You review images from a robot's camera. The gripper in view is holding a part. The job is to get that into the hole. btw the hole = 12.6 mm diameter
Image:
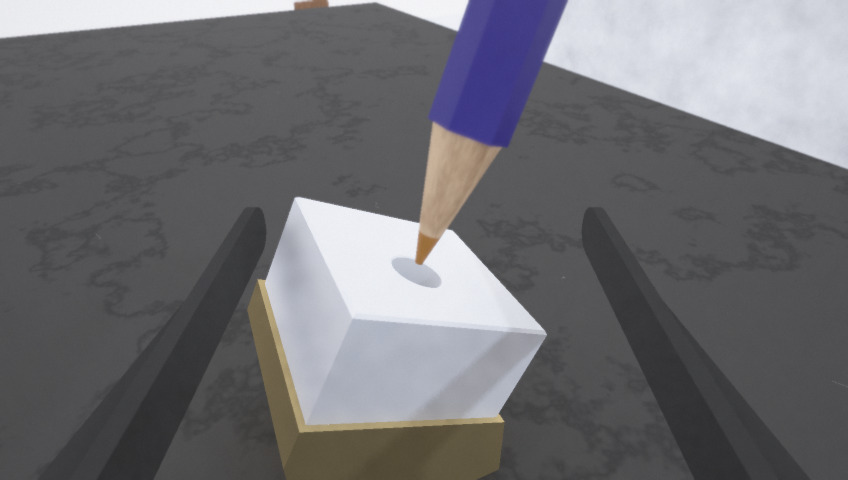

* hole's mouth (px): (417, 270)
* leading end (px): (418, 263)
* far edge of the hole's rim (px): (422, 261)
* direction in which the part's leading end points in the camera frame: [-0.33, 0.88, 0.34]
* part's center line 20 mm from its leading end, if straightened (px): (481, 130)
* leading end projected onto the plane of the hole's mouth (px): (369, 367)
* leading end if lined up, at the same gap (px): (452, 197)
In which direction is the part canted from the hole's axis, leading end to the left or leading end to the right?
right
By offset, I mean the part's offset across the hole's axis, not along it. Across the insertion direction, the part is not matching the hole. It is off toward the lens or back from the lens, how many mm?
Toward the lens, 40.7 mm.
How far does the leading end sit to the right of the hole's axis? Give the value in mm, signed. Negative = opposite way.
-0.4
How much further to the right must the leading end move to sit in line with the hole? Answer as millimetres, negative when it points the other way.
0.4
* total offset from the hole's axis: 40.7 mm
